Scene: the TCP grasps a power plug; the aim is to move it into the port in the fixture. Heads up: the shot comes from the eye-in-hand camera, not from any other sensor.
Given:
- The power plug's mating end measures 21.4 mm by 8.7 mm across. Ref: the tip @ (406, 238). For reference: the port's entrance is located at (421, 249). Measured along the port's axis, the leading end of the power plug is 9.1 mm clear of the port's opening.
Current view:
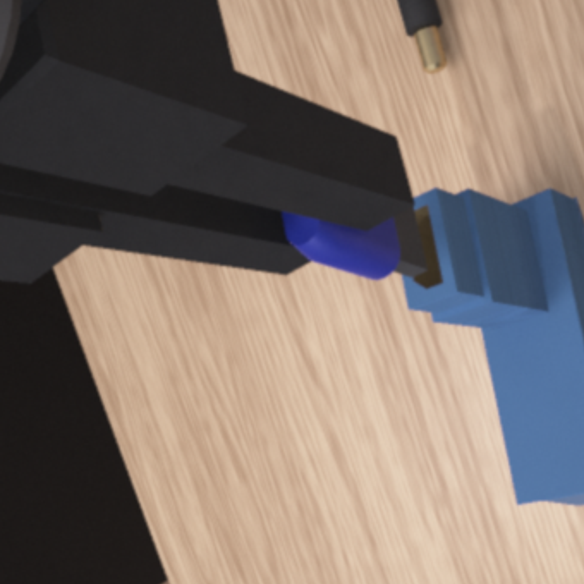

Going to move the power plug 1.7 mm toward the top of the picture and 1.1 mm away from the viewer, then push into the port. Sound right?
Not yet. That move goes the wrong way. Swing the power plug's back end 4° toward the bottom of the picture, pivoting on its tip. Turn it 4° clockwise, as seen from its back end. Move the power plug 1.7 mm toward the bottom of the picture and 1.1 mm away from the viewer. Then slide it straight in.
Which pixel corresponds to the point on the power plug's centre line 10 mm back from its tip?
(382, 228)
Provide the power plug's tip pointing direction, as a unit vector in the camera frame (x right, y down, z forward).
[0.57, 0.08, 0.82]
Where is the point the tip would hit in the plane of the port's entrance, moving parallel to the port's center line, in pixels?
(426, 243)
